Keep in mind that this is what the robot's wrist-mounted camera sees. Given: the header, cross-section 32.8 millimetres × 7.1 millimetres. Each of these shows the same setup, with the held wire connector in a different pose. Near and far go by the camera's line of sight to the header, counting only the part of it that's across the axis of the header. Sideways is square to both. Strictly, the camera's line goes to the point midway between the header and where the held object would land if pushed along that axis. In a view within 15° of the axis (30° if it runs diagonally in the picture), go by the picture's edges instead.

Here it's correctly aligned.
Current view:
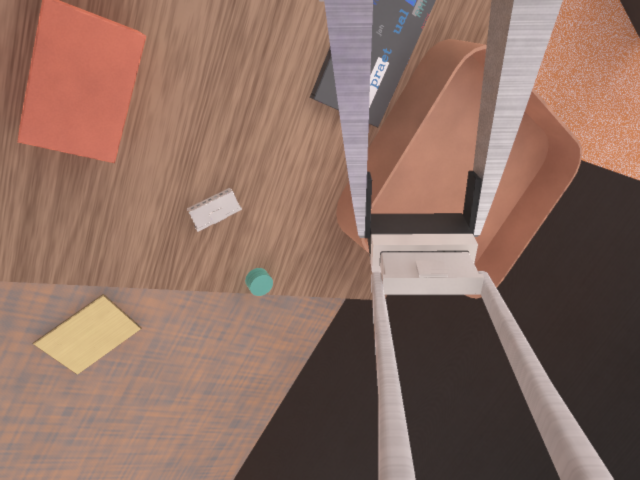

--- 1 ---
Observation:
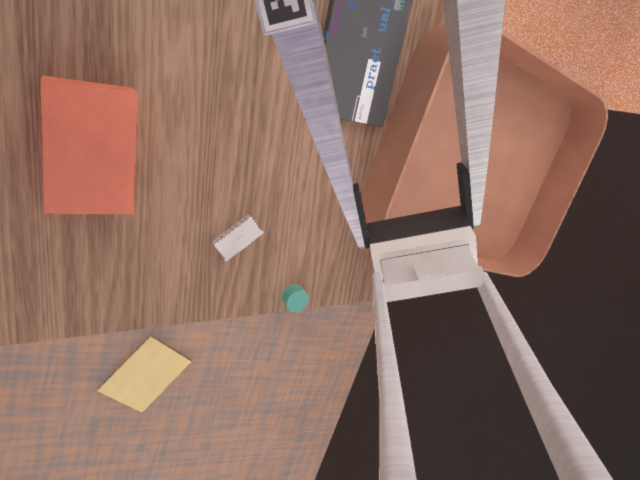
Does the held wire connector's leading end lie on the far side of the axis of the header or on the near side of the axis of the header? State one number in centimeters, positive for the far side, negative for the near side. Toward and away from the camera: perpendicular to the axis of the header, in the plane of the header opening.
-0.02
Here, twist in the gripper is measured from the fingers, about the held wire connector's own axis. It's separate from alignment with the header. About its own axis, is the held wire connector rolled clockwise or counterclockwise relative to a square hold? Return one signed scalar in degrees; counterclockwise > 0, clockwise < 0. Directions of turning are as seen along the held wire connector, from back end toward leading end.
12
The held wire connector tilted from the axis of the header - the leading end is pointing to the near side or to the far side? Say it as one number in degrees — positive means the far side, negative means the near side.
0
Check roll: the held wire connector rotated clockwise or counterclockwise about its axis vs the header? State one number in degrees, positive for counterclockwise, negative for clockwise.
0
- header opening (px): (424, 259)

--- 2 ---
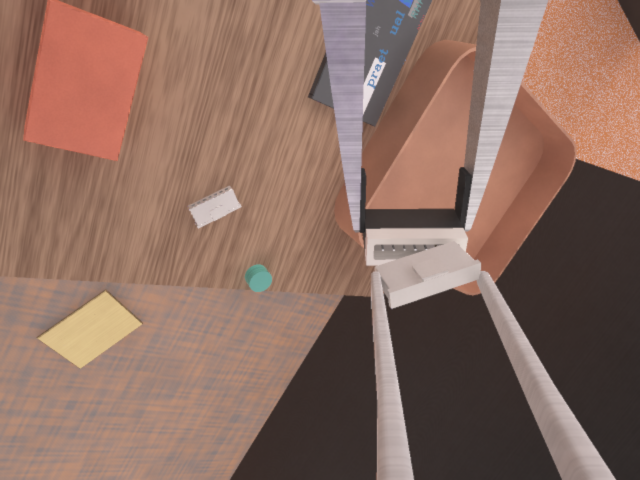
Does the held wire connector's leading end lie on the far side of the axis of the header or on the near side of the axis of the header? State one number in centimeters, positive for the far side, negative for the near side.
-0.20
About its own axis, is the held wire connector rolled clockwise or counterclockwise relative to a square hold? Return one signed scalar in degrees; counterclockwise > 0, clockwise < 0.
9
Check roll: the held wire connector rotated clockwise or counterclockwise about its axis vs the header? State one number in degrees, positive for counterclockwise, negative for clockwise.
9
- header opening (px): (416, 252)

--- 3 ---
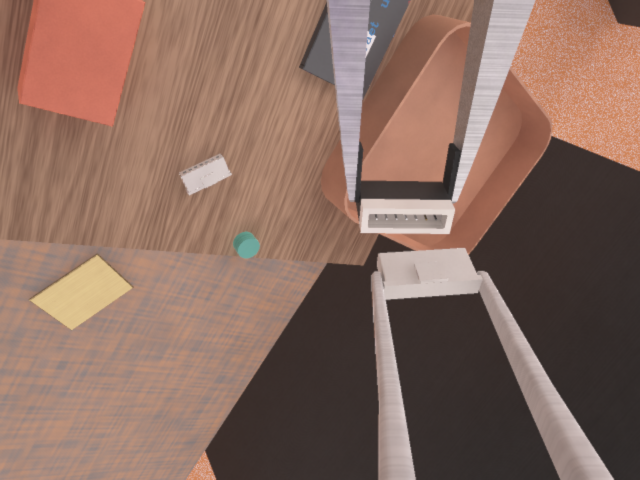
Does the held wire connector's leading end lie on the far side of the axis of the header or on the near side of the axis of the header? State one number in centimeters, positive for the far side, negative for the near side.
-0.20
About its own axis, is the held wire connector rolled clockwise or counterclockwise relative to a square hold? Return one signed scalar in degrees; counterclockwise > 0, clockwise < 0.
-1
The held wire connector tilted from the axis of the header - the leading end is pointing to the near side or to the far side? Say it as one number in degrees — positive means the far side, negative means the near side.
-9
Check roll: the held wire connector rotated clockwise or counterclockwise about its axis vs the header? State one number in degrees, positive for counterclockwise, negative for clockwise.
2
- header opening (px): (407, 221)

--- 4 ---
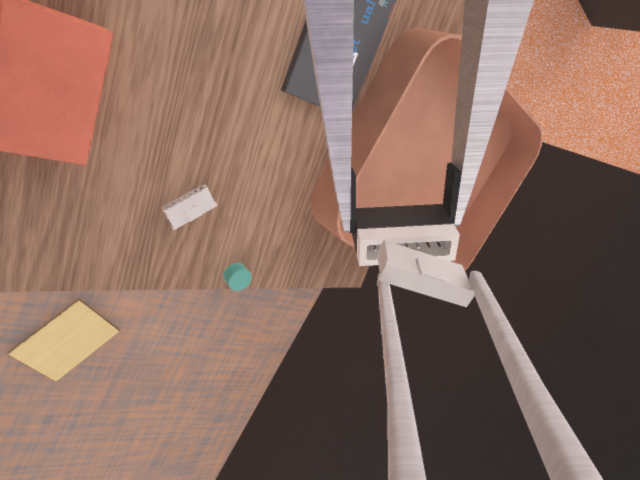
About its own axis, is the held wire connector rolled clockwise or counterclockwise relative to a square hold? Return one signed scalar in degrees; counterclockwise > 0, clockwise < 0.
-21
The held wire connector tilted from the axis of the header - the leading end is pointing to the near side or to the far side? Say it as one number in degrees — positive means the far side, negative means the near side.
4
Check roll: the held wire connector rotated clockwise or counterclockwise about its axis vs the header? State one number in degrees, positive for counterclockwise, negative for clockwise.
-21
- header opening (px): (408, 250)

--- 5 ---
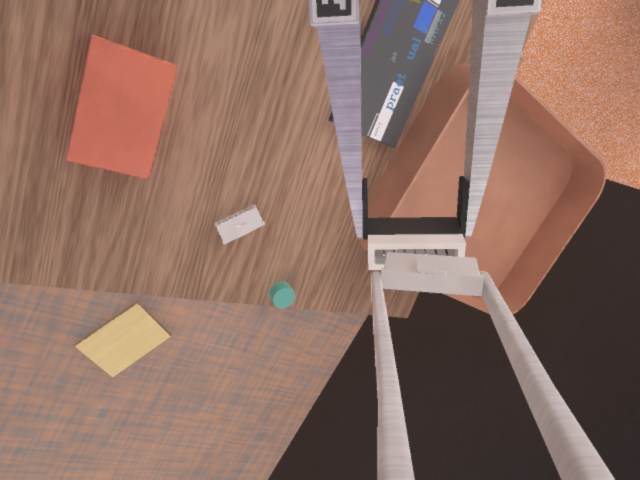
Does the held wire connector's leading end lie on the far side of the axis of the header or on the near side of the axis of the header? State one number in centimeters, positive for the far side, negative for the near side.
-0.37
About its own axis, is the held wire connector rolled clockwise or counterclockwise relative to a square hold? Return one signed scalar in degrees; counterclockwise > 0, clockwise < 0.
0
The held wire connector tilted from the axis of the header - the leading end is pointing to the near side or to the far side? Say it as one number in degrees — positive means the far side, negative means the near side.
7
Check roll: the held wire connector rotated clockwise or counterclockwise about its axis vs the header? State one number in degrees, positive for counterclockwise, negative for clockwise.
-1
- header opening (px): (415, 256)

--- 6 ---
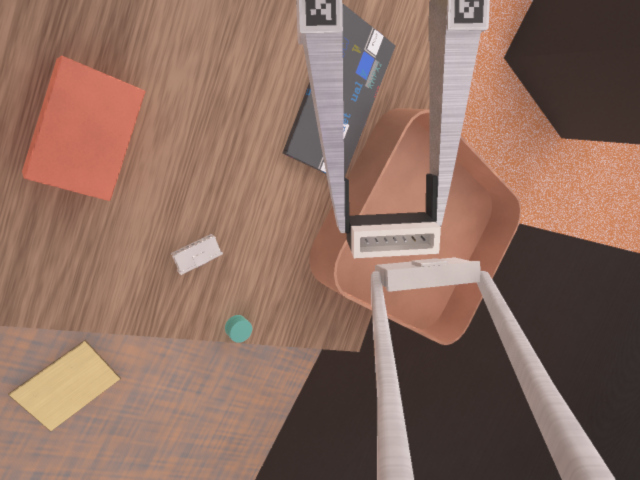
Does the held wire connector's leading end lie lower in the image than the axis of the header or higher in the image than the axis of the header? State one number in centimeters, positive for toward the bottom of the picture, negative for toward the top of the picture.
-0.01
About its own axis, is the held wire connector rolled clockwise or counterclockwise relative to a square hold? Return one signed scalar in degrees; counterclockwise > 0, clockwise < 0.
3
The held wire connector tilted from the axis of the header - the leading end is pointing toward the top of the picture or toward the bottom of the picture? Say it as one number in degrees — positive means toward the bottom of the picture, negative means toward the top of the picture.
15
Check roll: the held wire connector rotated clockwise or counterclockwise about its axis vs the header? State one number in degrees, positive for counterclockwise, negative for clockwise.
0
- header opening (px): (397, 242)

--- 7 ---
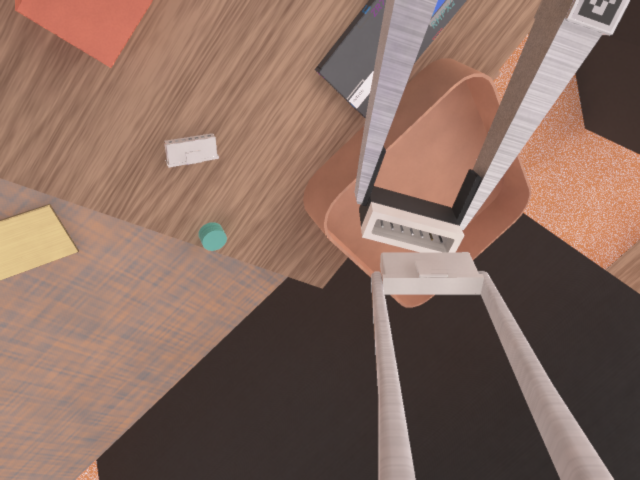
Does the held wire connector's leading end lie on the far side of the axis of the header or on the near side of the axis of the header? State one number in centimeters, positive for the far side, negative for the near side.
0.26
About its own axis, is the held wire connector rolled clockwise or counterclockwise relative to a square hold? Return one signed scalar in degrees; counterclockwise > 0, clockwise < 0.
0
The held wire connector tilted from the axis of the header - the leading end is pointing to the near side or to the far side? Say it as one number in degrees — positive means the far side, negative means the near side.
0
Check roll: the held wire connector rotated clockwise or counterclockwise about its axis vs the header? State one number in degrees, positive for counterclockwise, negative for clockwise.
17
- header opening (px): (413, 236)
